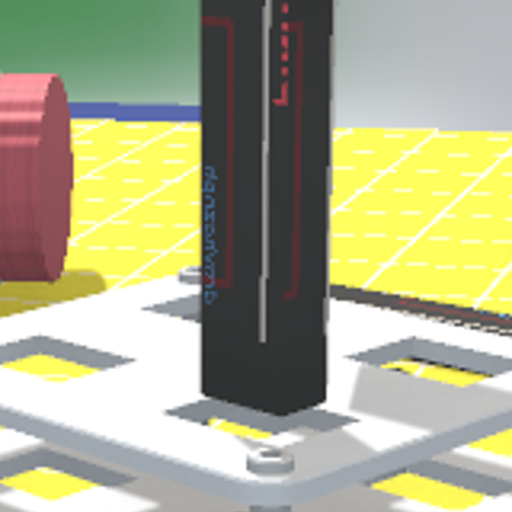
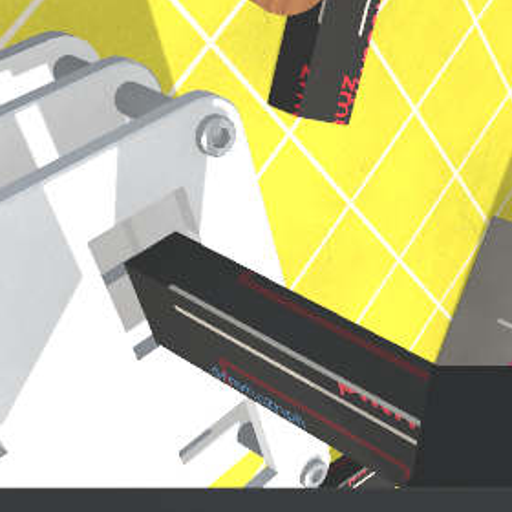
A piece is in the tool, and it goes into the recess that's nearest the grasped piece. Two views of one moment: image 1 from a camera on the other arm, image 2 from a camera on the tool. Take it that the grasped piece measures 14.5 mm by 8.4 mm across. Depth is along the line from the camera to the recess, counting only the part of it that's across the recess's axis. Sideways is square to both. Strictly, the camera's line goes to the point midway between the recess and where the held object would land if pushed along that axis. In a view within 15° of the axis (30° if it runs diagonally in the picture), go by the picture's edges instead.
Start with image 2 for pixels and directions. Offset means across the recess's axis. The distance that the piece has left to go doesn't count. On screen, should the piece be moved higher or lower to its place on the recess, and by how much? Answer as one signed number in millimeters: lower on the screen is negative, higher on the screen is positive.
+1.2 mm
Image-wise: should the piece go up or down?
Up
